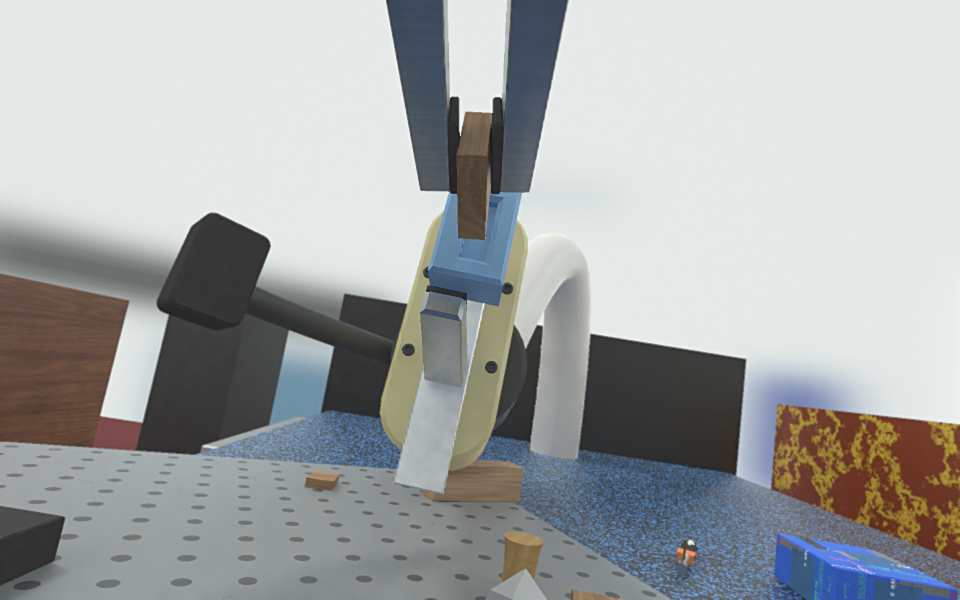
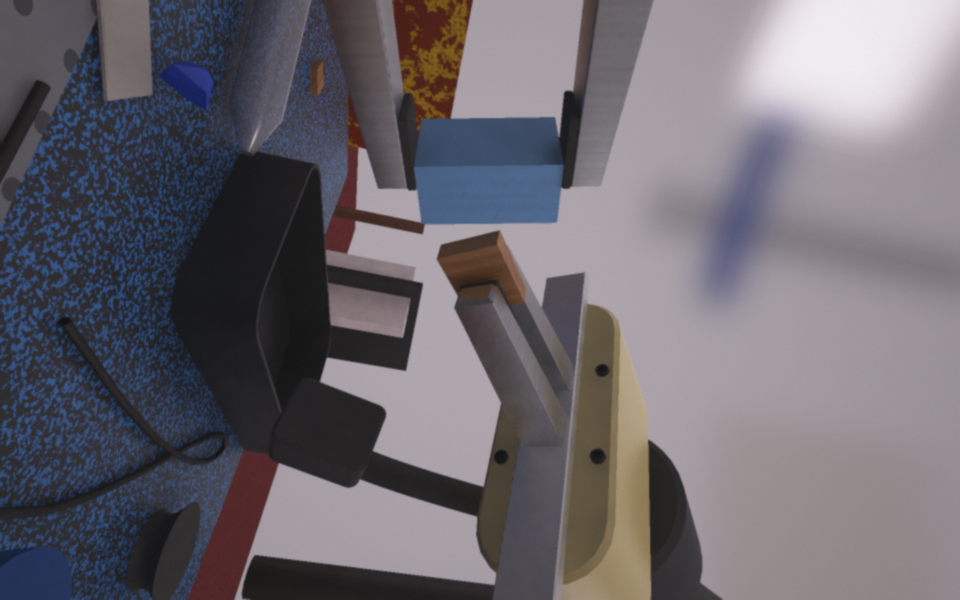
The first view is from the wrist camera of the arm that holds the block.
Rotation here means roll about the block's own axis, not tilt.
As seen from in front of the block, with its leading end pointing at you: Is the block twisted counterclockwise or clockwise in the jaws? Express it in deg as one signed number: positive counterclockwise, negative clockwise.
4.3
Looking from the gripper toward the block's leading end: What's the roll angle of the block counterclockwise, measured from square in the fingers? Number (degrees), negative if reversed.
-4.3
